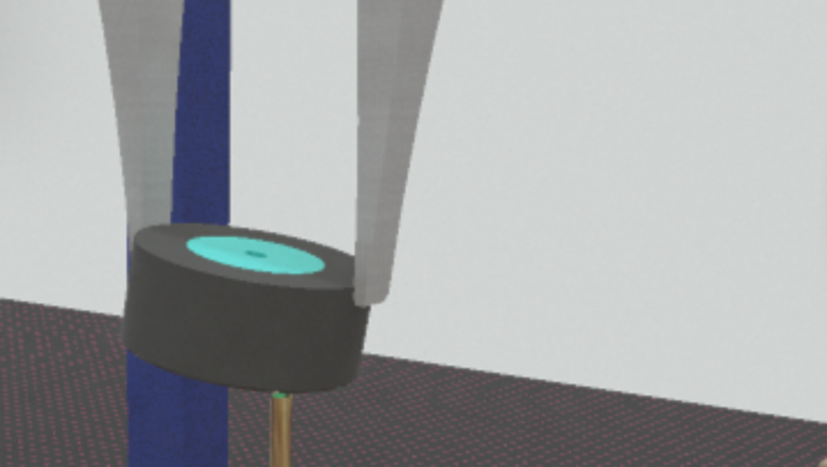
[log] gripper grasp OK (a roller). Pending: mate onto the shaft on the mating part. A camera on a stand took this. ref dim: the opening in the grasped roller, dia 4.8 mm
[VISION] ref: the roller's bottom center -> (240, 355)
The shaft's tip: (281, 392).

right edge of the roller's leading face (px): (358, 373)
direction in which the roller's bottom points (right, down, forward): [-0.17, 0.95, 0.28]
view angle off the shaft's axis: 77°
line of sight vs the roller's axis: 74°
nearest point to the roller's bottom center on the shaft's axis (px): (282, 361)
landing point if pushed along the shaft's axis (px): (239, 385)

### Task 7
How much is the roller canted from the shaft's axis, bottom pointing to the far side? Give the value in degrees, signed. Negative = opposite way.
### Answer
+4

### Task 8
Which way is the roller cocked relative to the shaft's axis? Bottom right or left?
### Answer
left

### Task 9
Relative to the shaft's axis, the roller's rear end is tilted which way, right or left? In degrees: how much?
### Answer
right, 8°

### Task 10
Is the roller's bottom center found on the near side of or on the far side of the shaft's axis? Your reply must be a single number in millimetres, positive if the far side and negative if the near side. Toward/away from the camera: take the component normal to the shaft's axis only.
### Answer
+6.0

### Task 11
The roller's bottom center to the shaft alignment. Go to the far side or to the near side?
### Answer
near side

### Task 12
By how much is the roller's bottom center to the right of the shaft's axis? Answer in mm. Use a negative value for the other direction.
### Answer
-8.6

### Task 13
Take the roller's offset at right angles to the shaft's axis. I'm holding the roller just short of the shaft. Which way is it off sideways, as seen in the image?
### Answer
Left.
